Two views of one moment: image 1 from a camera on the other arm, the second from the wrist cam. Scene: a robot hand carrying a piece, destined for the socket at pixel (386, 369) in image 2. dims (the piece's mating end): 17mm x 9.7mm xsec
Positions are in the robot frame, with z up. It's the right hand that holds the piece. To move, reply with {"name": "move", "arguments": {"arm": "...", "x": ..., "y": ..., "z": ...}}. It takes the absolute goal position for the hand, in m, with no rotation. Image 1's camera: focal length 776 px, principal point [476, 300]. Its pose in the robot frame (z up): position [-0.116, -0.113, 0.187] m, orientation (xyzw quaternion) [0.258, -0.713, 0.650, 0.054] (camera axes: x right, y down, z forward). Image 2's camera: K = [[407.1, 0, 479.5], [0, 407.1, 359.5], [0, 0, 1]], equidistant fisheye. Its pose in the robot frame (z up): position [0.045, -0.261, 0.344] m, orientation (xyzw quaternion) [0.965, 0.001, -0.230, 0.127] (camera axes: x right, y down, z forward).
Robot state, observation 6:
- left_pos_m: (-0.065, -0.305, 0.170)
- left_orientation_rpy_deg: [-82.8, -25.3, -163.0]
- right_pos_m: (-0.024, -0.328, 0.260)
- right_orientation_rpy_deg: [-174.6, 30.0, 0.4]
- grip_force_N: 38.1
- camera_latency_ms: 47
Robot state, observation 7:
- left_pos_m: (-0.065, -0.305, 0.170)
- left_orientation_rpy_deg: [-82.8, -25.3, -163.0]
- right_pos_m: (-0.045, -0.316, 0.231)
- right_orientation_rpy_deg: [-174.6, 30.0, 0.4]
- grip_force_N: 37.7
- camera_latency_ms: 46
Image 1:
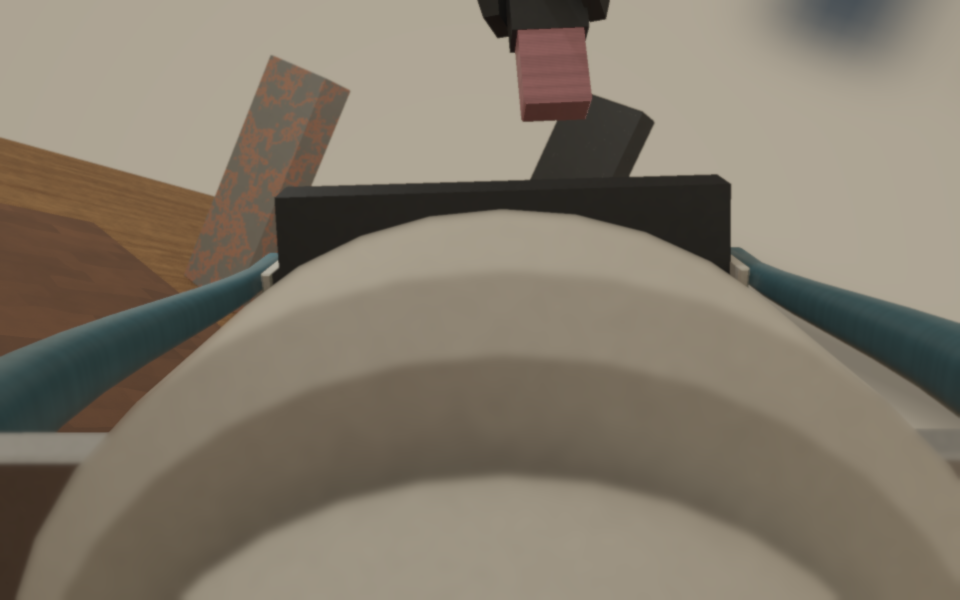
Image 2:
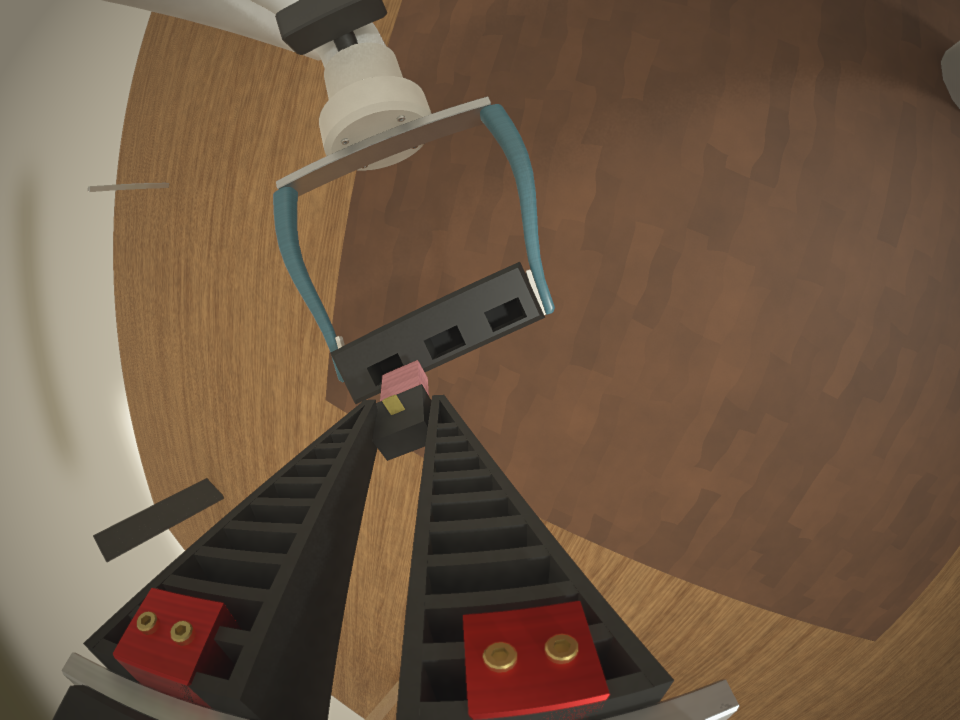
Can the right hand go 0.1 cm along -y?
{"name": "move", "arguments": {"arm": "right", "x": -0.045, "y": -0.317, "z": 0.231}}
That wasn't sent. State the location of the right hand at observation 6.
(-0.024, -0.328, 0.260)
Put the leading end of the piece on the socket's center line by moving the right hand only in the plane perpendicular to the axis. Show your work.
Now at (-0.045, -0.316, 0.231)
Move by (-0.012, 0.000, 0.006)
x: -0.045 - 0.012 = -0.057
y: -0.316 + 0.000 = -0.316
z: 0.231 + 0.006 = 0.237
=> {"name": "move", "arguments": {"arm": "right", "x": -0.057, "y": -0.316, "z": 0.237}}
